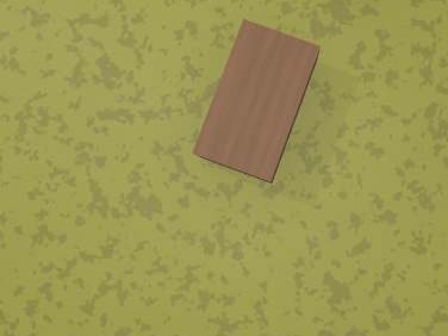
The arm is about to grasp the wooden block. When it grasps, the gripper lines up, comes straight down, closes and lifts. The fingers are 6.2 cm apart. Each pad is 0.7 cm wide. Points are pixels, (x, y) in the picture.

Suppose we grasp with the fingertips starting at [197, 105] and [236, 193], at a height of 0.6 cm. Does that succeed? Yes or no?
No
